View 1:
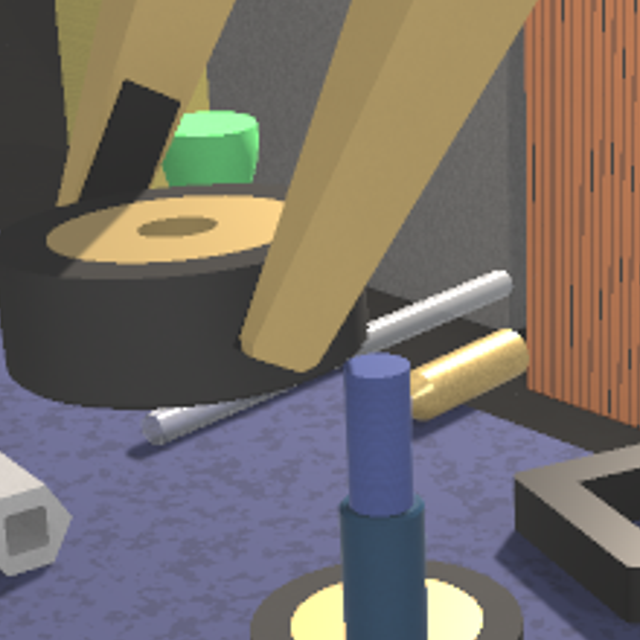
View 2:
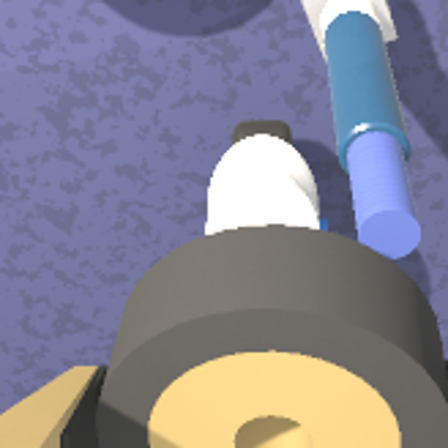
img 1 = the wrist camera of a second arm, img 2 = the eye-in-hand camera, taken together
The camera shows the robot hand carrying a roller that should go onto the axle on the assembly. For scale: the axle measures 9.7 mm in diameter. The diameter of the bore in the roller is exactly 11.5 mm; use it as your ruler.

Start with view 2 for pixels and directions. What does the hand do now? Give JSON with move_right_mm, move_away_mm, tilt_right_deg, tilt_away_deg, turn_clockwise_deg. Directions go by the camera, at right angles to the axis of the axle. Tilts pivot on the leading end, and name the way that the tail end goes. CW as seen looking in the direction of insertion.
{"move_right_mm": 18.9, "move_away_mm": -19.2, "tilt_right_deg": 3, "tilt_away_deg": 0, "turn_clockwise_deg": 0}
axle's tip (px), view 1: (376, 365)
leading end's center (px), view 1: (190, 349)
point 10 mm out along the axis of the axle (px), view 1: (374, 300)
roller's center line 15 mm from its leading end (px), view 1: (179, 249)
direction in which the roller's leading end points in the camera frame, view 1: [0.05, 0.94, 0.32]
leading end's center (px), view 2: (279, 348)
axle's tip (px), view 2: (389, 235)
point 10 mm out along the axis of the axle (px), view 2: (397, 279)
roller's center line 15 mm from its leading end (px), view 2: (274, 424)
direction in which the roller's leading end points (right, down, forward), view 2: [0.05, -0.48, 0.88]
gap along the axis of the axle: 2 mm
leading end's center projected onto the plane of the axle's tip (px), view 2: (279, 337)
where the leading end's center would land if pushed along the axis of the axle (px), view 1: (191, 364)

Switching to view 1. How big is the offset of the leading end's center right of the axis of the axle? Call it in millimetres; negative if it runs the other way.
-27

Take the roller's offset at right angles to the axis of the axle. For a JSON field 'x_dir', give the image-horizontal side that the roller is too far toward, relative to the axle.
left

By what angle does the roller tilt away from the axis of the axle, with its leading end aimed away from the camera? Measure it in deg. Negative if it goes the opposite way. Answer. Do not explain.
-2.7
